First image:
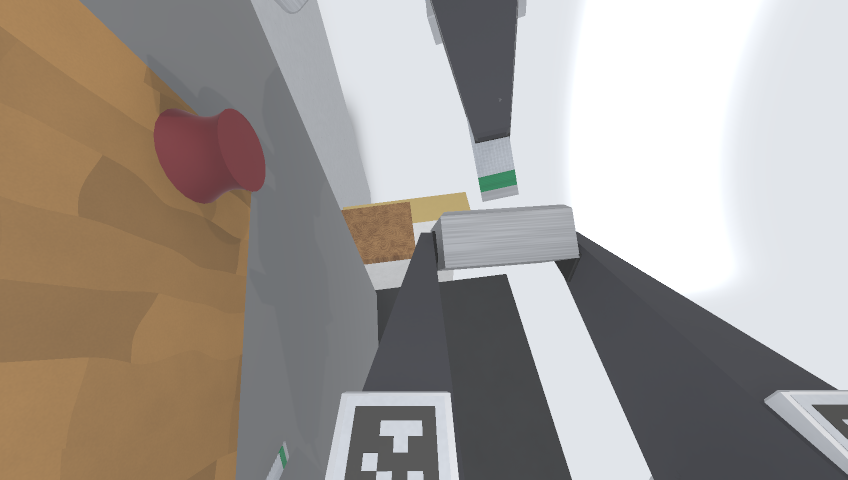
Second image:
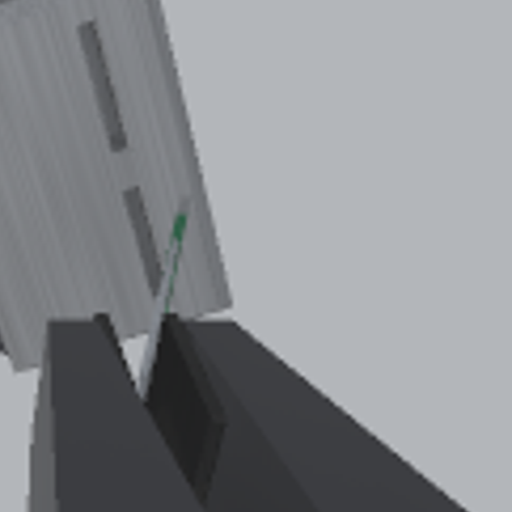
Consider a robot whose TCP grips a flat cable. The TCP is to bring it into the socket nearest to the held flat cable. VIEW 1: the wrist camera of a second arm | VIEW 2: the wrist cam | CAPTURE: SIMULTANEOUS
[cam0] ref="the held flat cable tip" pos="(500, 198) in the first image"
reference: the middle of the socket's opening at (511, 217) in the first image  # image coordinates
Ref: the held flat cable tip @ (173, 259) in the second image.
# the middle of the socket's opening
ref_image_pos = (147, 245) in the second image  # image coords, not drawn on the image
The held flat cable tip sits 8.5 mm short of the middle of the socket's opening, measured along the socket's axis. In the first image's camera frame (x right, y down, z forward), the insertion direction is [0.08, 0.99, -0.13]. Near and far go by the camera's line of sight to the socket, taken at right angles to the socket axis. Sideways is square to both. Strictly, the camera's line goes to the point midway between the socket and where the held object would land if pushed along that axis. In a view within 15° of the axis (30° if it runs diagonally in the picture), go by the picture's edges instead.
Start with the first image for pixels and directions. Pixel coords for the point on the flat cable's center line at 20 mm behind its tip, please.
(491, 148)

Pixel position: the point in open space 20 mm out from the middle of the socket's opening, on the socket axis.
(505, 169)

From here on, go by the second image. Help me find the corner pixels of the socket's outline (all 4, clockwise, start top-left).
(124, 192), (139, 187), (168, 295), (154, 299)

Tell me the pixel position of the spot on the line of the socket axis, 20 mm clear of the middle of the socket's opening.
(197, 350)

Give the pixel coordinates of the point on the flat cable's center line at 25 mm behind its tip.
(143, 387)

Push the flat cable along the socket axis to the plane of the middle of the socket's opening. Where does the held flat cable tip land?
(153, 218)

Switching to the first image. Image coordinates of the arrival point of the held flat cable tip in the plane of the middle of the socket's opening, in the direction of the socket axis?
(502, 218)

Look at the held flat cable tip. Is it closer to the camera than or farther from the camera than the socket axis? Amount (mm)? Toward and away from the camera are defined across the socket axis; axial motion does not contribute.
0.0 mm

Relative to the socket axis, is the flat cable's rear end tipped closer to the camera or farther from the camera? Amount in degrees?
closer, 21°

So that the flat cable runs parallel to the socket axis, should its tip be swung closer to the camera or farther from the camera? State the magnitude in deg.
closer, 21°

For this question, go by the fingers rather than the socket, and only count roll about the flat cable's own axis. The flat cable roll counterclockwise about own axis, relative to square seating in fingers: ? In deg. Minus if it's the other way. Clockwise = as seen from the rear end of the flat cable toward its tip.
-1

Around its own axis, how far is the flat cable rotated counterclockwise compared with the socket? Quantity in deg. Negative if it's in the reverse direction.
-22

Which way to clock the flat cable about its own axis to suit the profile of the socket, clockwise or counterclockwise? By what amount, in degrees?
counterclockwise, 22°

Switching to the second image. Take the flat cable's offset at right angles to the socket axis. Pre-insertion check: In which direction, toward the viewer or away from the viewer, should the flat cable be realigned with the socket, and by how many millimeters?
Away from the viewer, 2.9 mm

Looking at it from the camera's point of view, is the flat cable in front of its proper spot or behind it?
front
